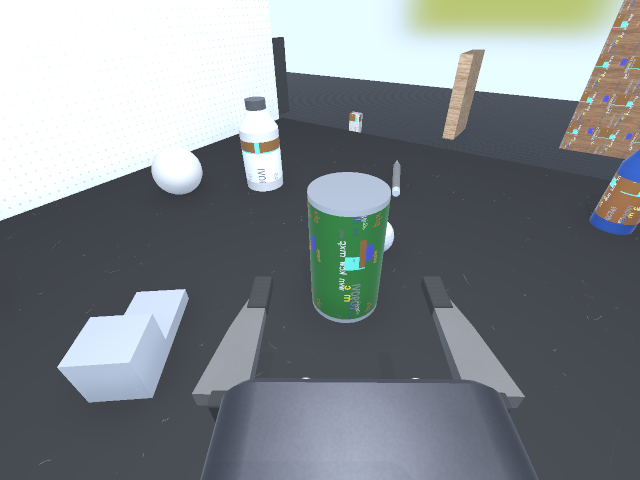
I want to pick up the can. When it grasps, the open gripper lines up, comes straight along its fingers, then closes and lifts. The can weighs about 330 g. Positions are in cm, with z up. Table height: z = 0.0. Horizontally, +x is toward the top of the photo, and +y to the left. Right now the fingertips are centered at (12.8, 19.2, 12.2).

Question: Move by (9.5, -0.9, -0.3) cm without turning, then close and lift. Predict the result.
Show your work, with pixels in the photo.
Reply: Open fingertips: (299, 198) and (400, 197)
Their height above the table: 11.9 cm
Way in: clear.
The fingers overlap it by 2.4 cm from their tips.
Width at the pads: 6.2 cm
Once gripped, the pads press on it about 20° from head-on.
Weight: about 330 g
Center of mass: (346, 250)
The pads can hold that.
Answer: It's held firmly, and lifts cleanly.

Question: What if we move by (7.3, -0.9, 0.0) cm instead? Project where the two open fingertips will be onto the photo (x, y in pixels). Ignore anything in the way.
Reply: (298, 209) and (407, 208)

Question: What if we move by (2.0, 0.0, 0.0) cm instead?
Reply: (277, 257) and (412, 256)

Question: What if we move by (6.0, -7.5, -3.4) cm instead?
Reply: (388, 256) and (494, 255)

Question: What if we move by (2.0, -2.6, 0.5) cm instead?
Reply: (321, 249) and (459, 249)
